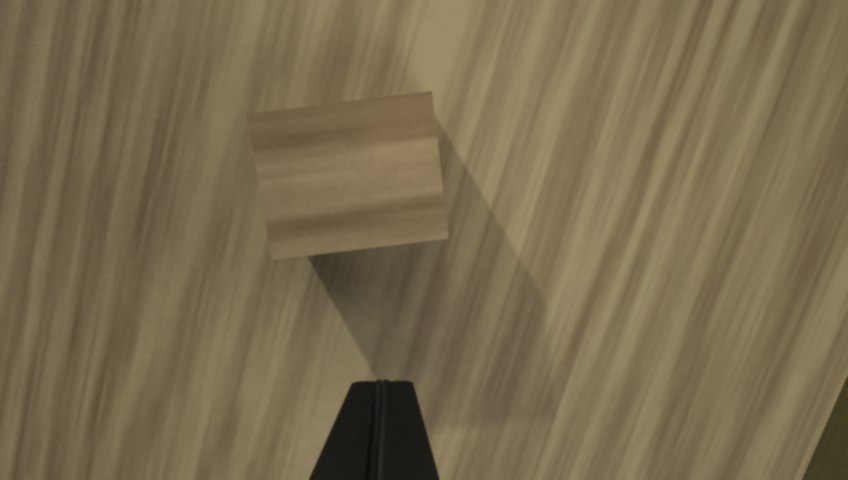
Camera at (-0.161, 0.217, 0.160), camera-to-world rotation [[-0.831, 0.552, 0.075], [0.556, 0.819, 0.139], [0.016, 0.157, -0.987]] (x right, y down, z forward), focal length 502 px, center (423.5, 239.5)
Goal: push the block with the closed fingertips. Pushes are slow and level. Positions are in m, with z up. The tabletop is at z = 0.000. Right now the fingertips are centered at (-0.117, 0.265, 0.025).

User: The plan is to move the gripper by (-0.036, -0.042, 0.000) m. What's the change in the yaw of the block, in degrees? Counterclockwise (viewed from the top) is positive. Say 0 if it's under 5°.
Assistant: 17
